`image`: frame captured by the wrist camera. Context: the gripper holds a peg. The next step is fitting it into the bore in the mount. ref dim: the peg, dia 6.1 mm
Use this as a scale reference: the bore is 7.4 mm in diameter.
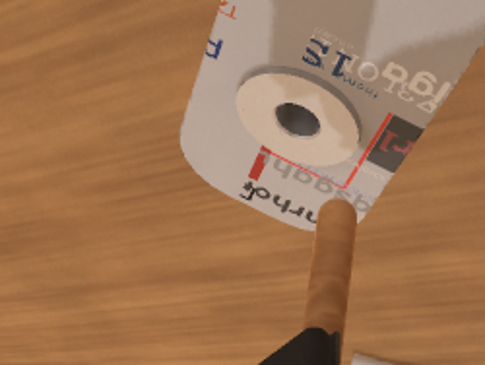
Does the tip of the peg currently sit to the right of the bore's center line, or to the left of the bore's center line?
Right
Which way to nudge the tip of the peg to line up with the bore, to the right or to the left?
Left
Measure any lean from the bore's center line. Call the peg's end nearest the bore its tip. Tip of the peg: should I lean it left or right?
Right.
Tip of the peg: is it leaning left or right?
Left.
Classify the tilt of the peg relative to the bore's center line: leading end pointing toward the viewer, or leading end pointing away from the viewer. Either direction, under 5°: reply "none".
Toward
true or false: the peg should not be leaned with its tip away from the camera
false
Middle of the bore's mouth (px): [296, 121]
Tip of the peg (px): [339, 200]
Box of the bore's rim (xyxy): [274, 104, 318, 138]
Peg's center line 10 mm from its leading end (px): [331, 261]
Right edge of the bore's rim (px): [318, 131]
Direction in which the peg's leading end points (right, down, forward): [0.11, -0.94, 0.33]
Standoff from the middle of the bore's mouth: 11.2 mm
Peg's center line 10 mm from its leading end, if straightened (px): [317, 252]
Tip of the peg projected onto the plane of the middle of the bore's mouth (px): [362, 145]
